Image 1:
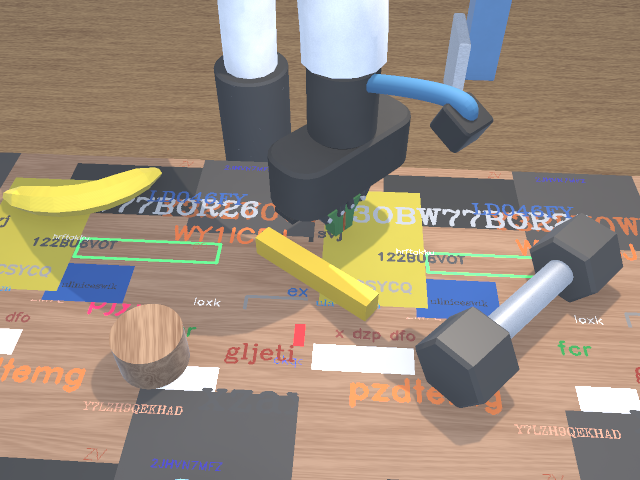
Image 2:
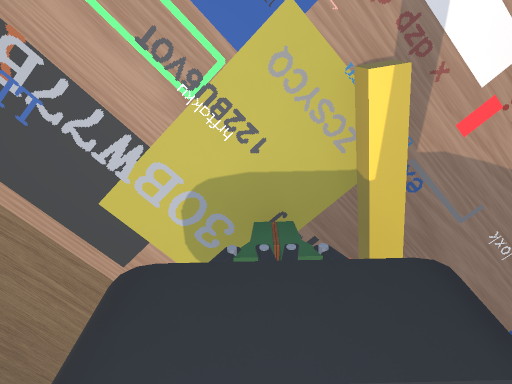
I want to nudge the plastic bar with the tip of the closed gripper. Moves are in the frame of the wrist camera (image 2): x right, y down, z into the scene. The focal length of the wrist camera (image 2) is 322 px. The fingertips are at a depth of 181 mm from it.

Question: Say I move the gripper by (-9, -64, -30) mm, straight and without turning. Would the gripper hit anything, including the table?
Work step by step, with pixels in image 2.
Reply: Path of the gripper's tip: (273, 232) to (257, 102)
Height above the table: 9 mm to 9 mm
Nothing is in the way.
Answer: No
